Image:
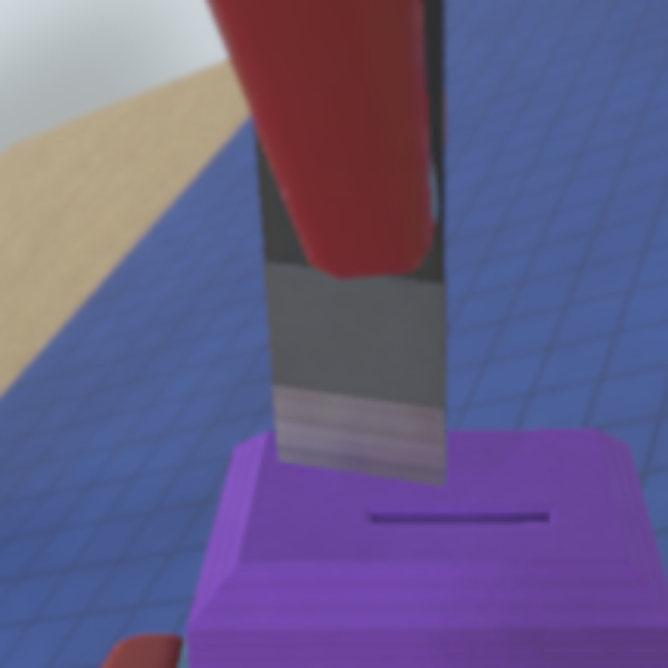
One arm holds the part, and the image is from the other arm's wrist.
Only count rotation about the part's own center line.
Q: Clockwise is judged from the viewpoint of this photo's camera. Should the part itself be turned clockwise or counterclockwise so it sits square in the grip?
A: Counterclockwise
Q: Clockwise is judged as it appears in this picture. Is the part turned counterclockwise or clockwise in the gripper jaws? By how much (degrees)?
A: 11 deg clockwise
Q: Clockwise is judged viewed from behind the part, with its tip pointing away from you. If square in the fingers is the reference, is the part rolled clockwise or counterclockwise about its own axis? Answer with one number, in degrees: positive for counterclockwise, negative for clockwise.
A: -11
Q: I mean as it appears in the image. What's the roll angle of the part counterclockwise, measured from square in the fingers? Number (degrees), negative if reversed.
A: -11
